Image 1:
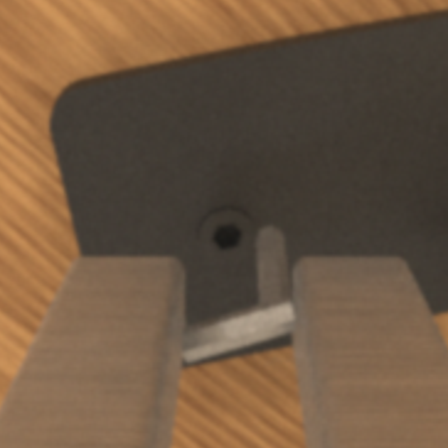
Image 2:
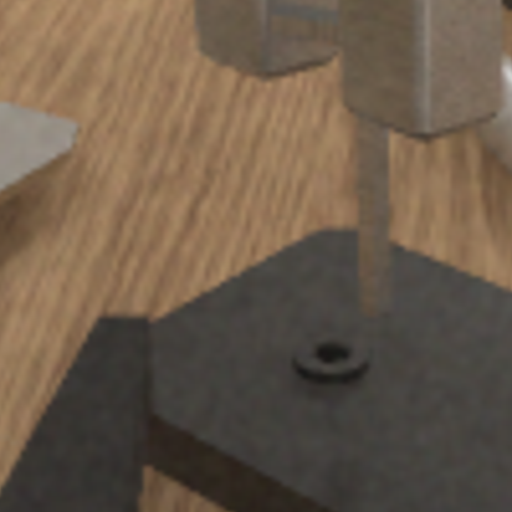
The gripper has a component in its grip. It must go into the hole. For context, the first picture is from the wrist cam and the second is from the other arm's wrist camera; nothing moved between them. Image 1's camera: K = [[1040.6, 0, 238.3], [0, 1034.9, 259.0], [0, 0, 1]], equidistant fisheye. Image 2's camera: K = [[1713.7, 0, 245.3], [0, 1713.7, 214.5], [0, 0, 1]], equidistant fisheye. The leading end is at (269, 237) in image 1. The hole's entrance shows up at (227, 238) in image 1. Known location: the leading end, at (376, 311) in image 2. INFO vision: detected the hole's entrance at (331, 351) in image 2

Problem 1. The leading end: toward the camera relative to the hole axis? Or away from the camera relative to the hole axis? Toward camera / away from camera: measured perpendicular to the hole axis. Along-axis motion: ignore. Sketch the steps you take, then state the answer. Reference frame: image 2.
Image 2: leading end at (376, 311), hole at (331, 351)
Image 1: leading end at (269, 237), hole at (227, 238)
Let g be the gap along the axis, d the offset away from image 2's camera, and s the offset to the right in image 2
s ≈ 5.3 mm
In image 2 it looks 4.5 mm out along the axis: 0.84 g + 0.55 d - 0.01 s = 4.5
In image 1 it looks 1.6 mm out along the axis: 0.33 g - 0.75 d - 0.57 s = 1.6
Solving: g = 7.3 mm, d = -2.9 mm
Answer: toward

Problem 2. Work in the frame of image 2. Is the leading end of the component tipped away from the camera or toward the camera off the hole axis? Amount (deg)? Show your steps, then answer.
If it were straight, the component would be seen about 58° from end-on
It's seen about 64° from end-on
Its rear end leans 64 - 58 = 6° away from the camera, so its leading end points toward the camera
Answer: toward, 6°
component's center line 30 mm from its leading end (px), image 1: (276, 308)
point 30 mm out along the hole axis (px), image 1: (248, 313)
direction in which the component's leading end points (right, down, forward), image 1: [0.00, -0.30, 0.95]
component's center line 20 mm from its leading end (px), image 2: (372, 147)
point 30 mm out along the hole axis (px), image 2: (329, 121)
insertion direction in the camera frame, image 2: [0.03, 0.88, 0.48]
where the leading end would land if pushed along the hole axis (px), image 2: (376, 364)
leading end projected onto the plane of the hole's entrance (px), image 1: (263, 222)

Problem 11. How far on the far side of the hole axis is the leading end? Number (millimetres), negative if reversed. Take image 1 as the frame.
-0.6

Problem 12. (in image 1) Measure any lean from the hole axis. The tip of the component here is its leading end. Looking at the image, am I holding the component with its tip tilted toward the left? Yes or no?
No
